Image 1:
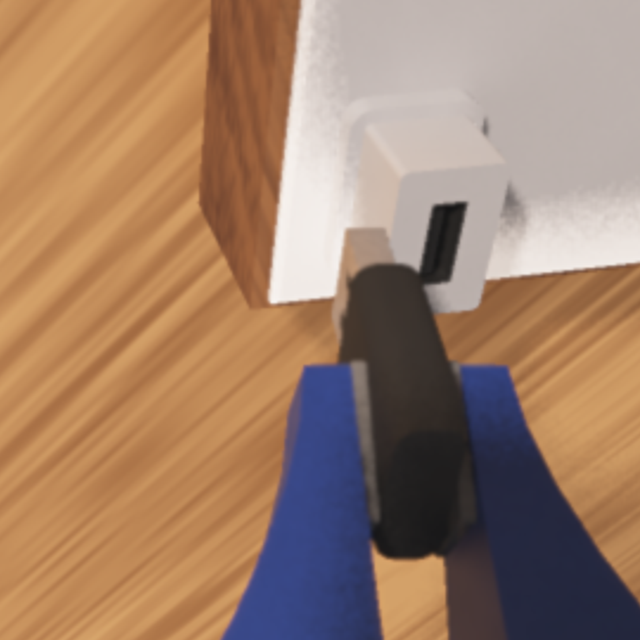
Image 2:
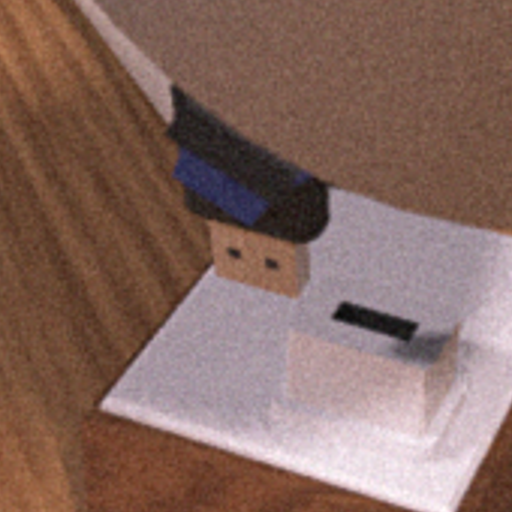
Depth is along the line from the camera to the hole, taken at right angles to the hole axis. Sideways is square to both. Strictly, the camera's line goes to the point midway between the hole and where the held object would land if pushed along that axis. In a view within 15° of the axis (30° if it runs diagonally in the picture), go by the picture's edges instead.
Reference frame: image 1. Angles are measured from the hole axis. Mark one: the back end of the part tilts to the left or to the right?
left

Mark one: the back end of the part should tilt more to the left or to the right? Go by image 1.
right

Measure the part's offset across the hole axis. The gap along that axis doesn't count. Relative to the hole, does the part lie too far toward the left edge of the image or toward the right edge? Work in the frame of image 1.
It lies too far toward the left edge.

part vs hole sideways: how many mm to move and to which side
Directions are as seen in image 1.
9.9 mm, right

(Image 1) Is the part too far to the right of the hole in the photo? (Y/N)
N

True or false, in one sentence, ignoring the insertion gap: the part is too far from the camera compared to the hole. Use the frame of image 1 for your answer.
False, it is not too far from the camera.

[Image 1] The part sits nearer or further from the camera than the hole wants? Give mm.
Nearer, 18.9 mm.
